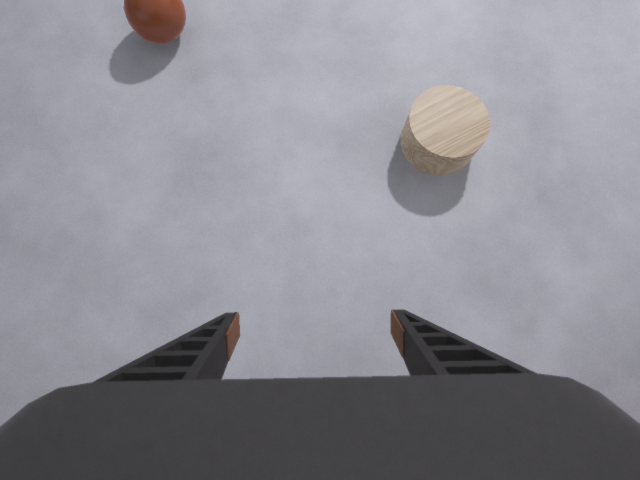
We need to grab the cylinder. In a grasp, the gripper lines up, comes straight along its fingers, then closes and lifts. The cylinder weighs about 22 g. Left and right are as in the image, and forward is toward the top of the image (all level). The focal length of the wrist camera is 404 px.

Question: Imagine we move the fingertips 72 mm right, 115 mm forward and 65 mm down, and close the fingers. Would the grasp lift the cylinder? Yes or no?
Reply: Yes
